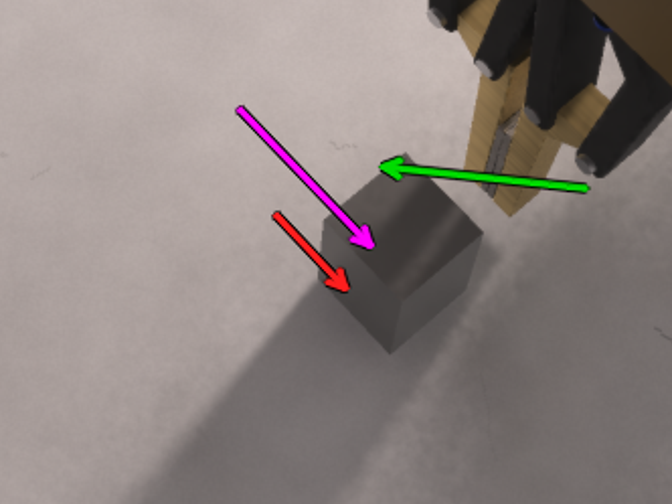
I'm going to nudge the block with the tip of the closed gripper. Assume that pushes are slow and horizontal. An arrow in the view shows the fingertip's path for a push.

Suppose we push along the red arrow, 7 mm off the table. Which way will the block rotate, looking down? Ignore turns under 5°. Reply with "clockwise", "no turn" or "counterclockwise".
counterclockwise
